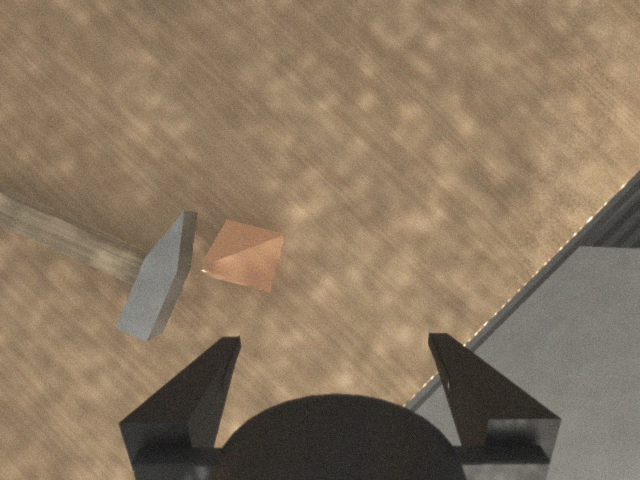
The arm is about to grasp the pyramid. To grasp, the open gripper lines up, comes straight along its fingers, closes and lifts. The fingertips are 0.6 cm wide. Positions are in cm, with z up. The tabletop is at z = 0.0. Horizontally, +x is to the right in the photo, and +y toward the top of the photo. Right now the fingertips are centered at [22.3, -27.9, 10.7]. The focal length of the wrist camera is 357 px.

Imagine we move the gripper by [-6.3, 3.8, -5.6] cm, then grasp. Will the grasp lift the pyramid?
Yes.

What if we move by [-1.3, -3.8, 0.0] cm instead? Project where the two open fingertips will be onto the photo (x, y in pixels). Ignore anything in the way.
[212, 423] and [398, 422]

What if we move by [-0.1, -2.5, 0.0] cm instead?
[238, 394] and [425, 392]
